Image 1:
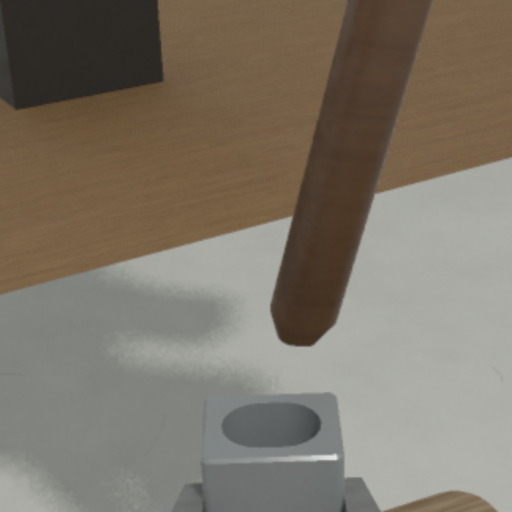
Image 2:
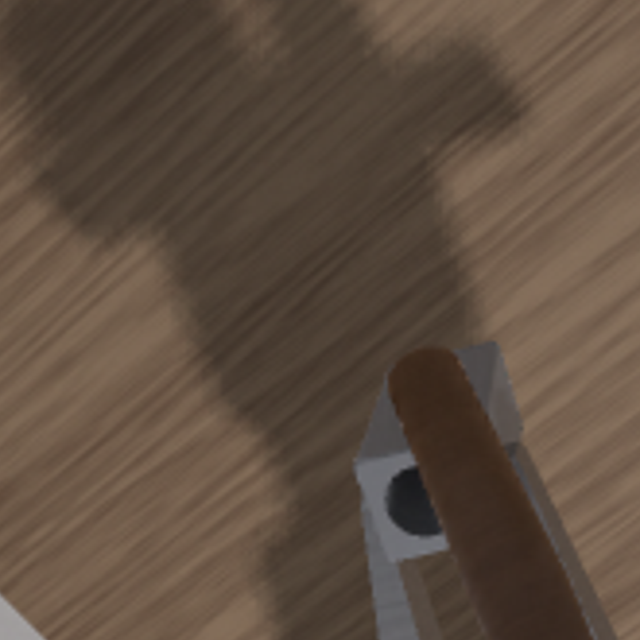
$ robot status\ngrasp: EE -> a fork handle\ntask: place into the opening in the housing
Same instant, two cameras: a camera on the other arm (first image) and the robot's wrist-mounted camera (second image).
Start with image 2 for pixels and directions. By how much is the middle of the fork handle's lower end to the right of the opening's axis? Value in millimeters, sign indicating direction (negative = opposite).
-5.7
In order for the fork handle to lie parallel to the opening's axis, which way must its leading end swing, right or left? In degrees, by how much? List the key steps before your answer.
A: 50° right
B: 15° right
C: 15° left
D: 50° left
Leading end at (419, 365)
50 mm back along its center line: (508, 566)
If it were straight, that would be at (365, 536)
The difference has a component of 146.1 px right
At about 11.04 px/mm, that's 146.1 / 11.04 = 13.2 mm
Its back end leans asin(13.2 / 50) = 15° that way, so its leading end points left
So: B
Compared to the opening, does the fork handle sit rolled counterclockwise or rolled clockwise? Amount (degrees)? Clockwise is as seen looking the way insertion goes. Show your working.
Across its leading end, its midline runs from (398, 376) to (439, 355)
Matched to the opening, that would run from (397, 373) to (440, 358)
So it's rolled about 10° counterclockwise
So: counterclockwise, 10°
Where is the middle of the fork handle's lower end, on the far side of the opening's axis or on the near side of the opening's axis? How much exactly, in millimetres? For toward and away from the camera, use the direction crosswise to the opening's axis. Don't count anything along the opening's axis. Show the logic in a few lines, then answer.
Image 2: leading end at (419, 365), opening at (432, 499)
Image 1: leading end at (297, 337), opening at (271, 424)
Let g be the gap along the axis, d the offset away from image 2's camera, and s the offset to the right in image 2
s ≈ -5.7 mm
In image 2 it looks -14.7 mm out along the axis: 0.39 g + 0.92 d + 0.03 s = -14.7
In image 1 it looks 11.3 mm out along the axis: 0.83 g - 0.48 d - 0.29 s = 11.3
Solving: g = 2.0 mm, d = -16.6 mm
So: near side, 16.6 mm
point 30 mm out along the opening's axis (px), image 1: (263, 191)
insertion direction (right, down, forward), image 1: [0.03, 0.89, 0.46]
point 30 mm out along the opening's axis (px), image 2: (407, 605)
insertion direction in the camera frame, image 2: [0.02, -0.47, 0.88]
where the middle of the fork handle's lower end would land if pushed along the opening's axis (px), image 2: (420, 360)
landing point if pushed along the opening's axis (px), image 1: (297, 350)
